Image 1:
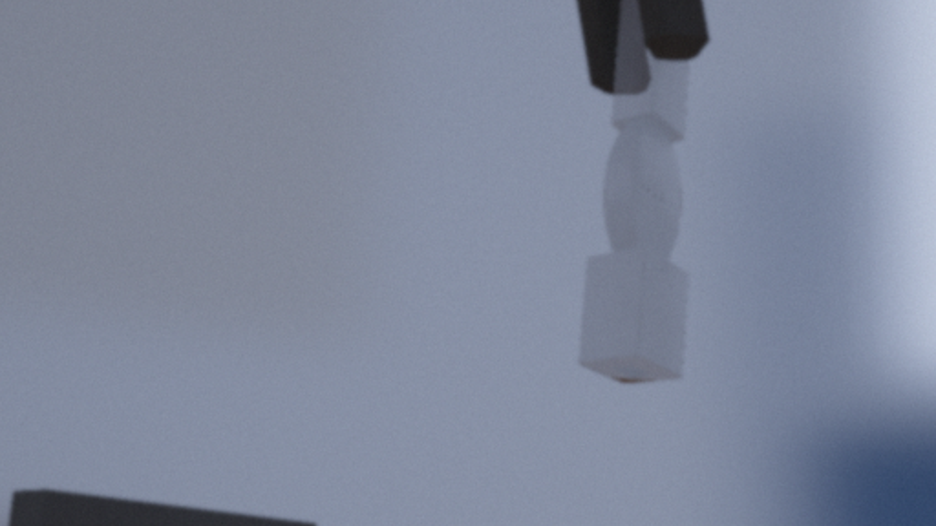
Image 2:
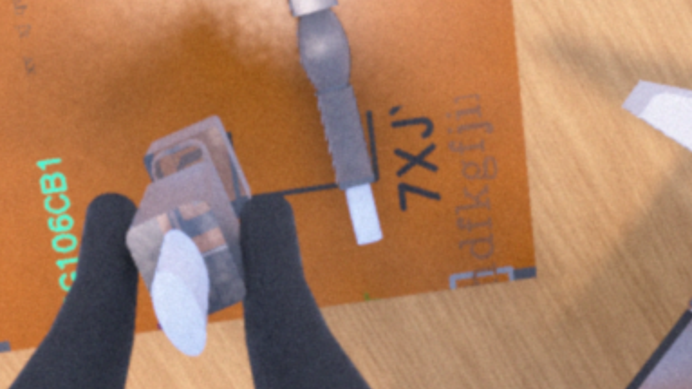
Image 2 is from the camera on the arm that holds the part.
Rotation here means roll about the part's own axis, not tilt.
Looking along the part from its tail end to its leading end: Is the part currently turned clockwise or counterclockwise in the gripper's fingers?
Counterclockwise

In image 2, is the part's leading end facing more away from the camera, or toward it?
Away

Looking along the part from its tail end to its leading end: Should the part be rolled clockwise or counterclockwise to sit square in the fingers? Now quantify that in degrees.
Clockwise, 24°
